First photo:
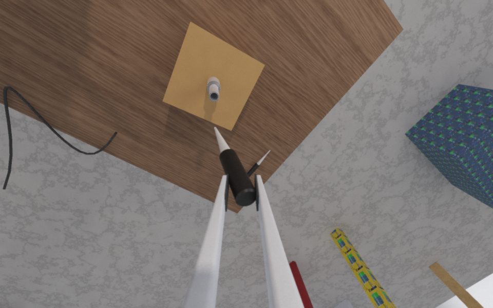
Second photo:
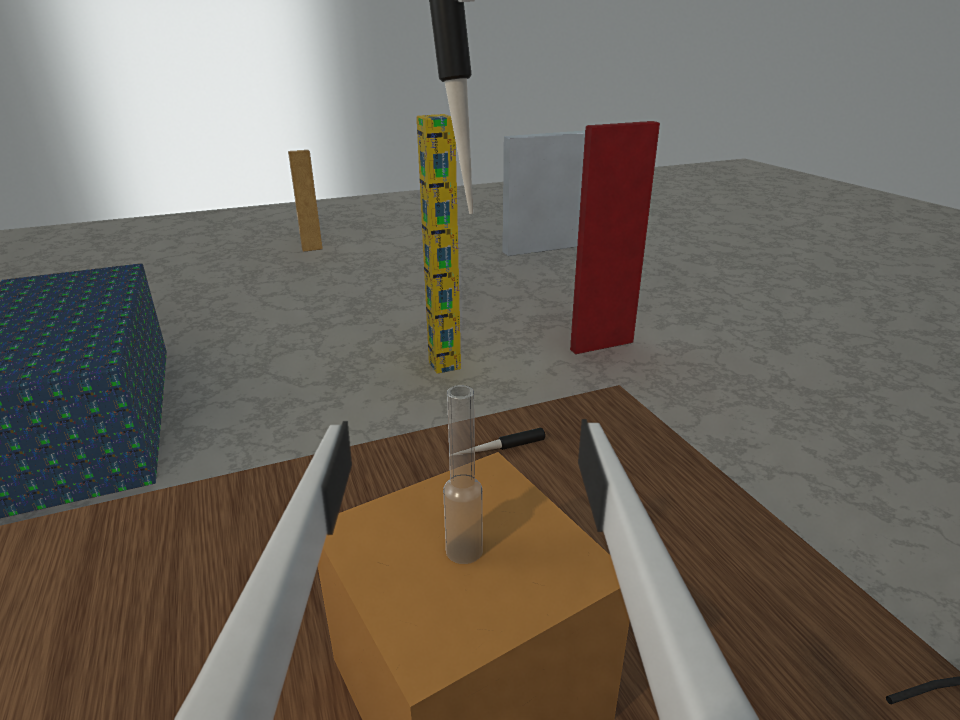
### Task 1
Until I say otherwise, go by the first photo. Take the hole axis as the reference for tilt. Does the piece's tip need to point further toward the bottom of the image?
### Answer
Yes
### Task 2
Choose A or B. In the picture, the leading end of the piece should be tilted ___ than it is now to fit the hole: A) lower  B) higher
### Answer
A
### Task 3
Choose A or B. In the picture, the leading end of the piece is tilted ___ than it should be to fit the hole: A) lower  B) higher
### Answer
B
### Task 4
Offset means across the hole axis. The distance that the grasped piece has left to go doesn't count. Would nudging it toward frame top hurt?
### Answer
No
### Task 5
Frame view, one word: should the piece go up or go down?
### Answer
up
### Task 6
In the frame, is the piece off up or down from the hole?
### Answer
down
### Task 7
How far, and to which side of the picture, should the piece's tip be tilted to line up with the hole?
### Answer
9° to the right
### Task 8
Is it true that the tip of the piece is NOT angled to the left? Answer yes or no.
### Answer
no
